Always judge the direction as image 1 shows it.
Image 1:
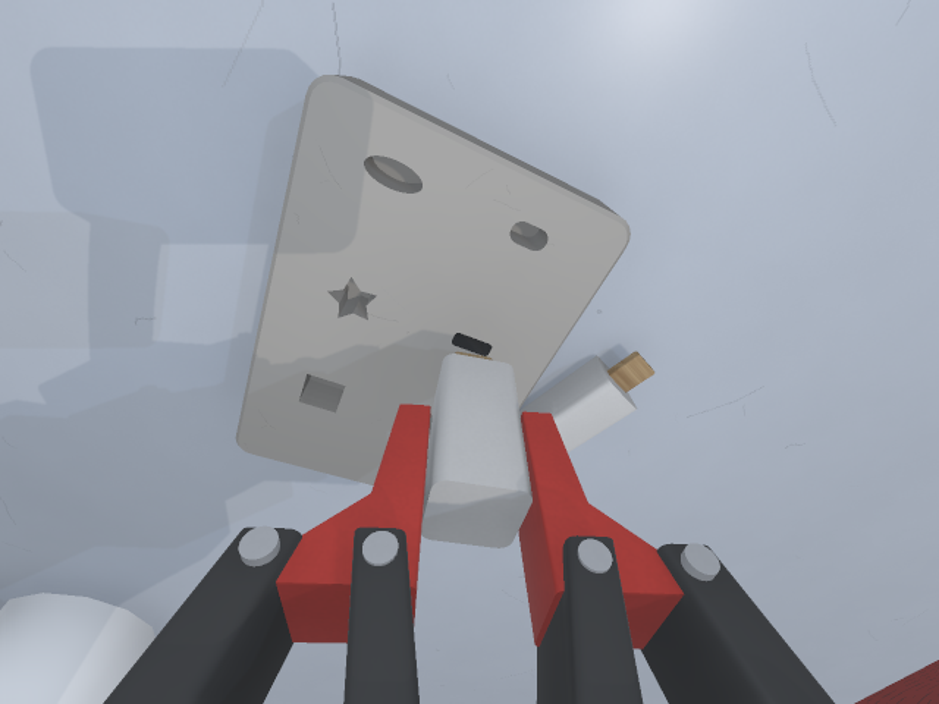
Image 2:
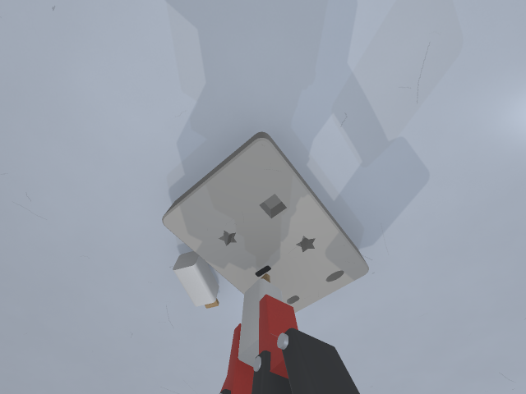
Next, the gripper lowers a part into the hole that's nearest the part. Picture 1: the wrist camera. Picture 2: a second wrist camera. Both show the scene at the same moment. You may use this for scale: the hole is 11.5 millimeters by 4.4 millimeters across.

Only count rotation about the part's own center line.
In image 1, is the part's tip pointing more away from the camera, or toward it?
Away

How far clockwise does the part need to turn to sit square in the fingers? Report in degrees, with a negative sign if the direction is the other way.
-6
